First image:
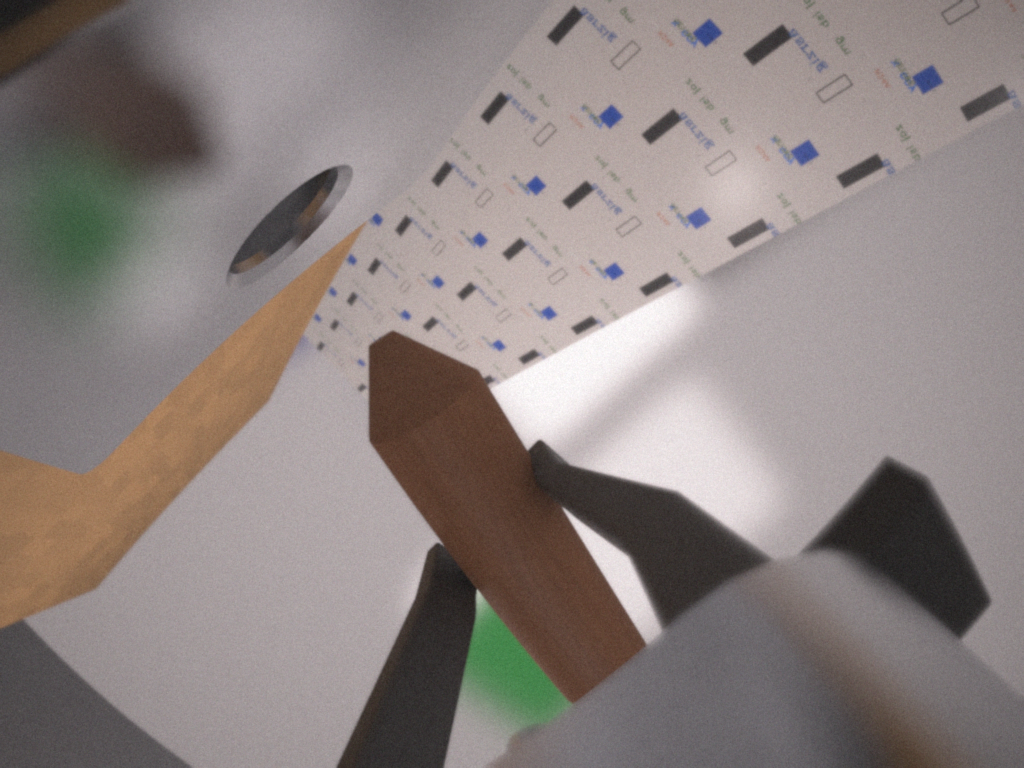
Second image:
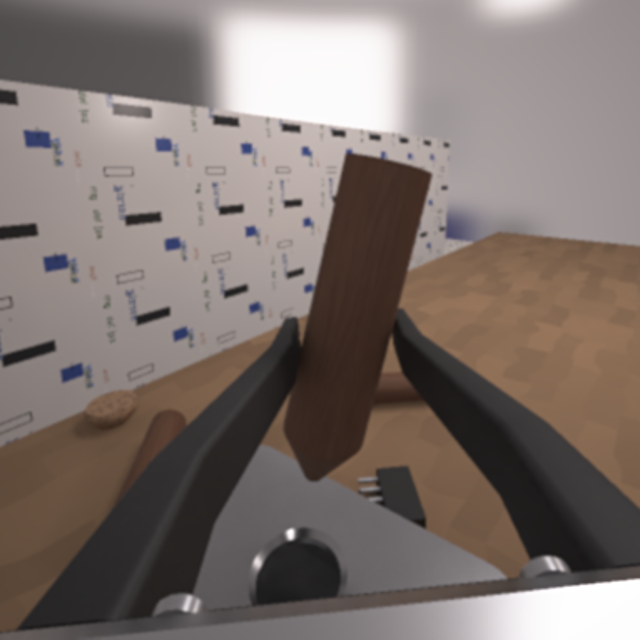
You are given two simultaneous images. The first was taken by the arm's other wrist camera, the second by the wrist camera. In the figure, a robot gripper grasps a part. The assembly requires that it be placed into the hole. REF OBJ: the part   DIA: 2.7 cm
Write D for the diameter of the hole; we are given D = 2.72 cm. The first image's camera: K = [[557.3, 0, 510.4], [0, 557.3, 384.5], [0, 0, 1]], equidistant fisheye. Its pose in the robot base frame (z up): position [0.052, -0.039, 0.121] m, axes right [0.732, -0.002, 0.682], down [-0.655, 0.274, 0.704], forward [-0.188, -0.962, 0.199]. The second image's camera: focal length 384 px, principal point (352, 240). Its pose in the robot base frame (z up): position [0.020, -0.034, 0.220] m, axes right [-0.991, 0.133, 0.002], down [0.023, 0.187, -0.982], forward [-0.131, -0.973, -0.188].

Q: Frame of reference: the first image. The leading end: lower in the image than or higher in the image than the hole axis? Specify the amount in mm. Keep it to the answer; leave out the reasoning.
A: 2.2 mm lower

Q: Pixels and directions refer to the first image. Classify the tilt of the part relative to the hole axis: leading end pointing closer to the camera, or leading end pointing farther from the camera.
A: Closer

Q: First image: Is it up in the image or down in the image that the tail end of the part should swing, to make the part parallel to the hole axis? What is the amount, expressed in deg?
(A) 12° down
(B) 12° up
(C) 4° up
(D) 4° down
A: B

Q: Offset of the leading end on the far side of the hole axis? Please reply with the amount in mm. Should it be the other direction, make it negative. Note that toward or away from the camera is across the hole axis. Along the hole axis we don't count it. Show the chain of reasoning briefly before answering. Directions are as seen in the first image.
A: The first image: leading end at (380, 338), hole at (290, 227)
The second image: leading end at (312, 475), hole at (298, 572)
Let g be the gap along the axis, d the offset away from the first image's camera, and s the offset downward in the first image
s ≈ 2.2 mm
In the first image it looks 28.4 mm out along the axis: 0.96 g + 0.27 d = 28.4
In the second image it looks 24.2 mm out along the axis: 0.62 g + 0.74 d - 0.25 s = 24.2
Solving: g = 26.4 mm, d = 11.3 mm
So: 11.3
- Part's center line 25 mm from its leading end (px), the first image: (445, 438)
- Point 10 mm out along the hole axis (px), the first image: (326, 265)
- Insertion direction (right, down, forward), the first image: [-0.68, -0.70, -0.20]
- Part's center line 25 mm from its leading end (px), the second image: (329, 406)
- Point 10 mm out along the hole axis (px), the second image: (297, 546)
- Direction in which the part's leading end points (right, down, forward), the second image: [-0.23, 0.97, 0.11]
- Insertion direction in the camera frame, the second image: [0.00, 0.98, 0.19]
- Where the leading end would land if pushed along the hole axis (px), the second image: (314, 540)
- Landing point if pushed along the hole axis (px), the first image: (292, 246)
